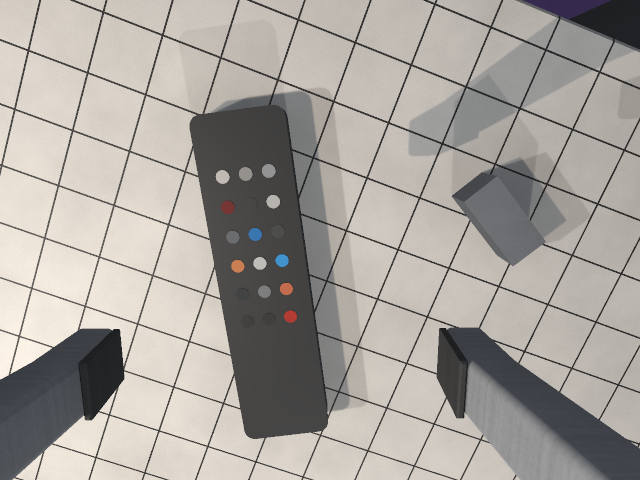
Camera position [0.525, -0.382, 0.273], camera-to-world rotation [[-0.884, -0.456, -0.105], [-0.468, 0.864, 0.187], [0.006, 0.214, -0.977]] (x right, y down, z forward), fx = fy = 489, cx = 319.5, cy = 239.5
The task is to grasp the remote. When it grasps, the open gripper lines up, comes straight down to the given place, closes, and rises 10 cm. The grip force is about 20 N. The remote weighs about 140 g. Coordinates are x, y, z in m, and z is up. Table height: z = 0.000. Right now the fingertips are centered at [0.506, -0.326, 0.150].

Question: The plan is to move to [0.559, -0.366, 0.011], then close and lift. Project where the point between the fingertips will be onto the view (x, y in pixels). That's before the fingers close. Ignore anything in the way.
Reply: [244, 127]

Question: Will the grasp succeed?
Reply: Yes

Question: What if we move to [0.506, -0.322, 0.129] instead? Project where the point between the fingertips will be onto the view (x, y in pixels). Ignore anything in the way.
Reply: [280, 331]

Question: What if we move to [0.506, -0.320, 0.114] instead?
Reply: [280, 320]

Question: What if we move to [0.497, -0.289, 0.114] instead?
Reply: [265, 403]

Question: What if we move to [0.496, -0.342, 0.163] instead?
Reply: [343, 339]

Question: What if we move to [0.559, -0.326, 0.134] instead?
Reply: [122, 249]

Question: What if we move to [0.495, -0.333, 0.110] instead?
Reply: [327, 298]
